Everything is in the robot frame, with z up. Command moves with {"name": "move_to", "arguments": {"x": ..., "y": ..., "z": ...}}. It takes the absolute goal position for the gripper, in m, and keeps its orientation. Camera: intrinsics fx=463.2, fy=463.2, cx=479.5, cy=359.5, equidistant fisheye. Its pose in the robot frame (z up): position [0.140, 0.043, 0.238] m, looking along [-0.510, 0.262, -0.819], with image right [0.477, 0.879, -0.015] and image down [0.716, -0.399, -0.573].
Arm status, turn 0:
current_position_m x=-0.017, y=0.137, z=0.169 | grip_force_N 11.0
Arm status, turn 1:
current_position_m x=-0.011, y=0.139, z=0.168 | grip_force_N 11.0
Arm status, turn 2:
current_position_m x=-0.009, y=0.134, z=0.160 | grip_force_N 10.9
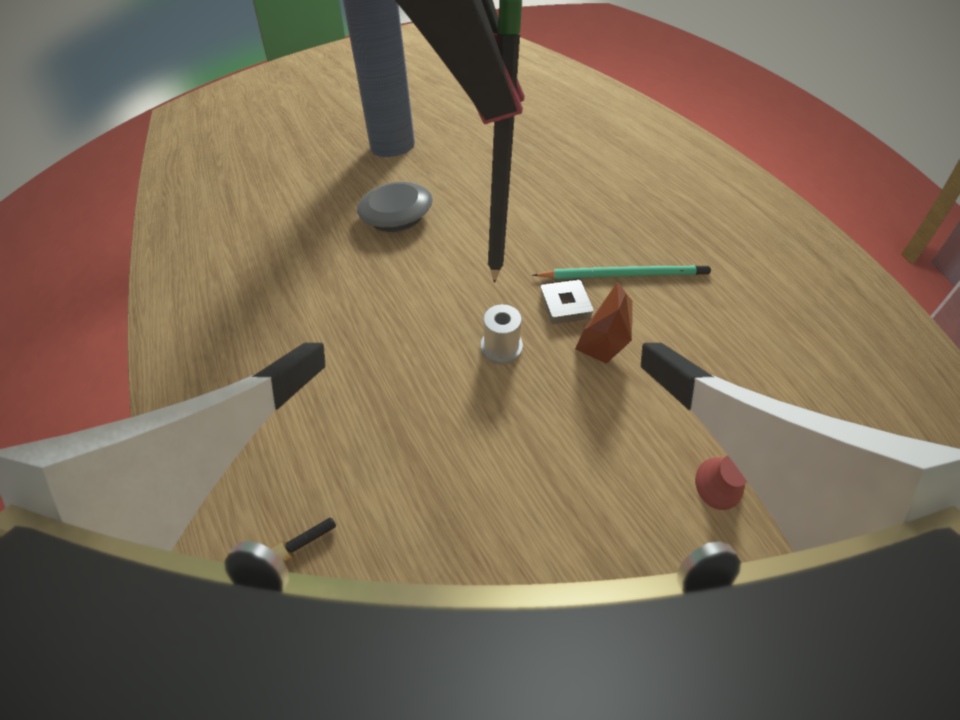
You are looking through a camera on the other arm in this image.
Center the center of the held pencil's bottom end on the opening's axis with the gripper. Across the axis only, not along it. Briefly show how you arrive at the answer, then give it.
Now at x=-0.009, y=0.134, z=0.160
Move by x=0.001, y=0.005, z=0.000
x: -0.009 + 0.001 = -0.008
y: 0.134 + 0.005 = 0.139
z: 0.160 + 0.000 = 0.160
=> {"name": "move_to", "arguments": {"x": -0.008, "y": 0.139, "z": 0.160}}

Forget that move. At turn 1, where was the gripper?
x=-0.011, y=0.139, z=0.168
